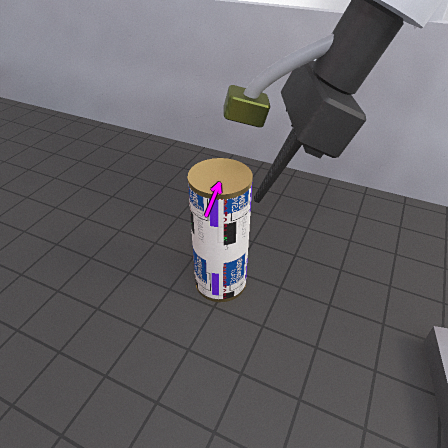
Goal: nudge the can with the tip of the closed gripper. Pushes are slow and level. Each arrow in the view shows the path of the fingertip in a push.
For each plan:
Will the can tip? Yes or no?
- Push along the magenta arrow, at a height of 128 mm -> Yes
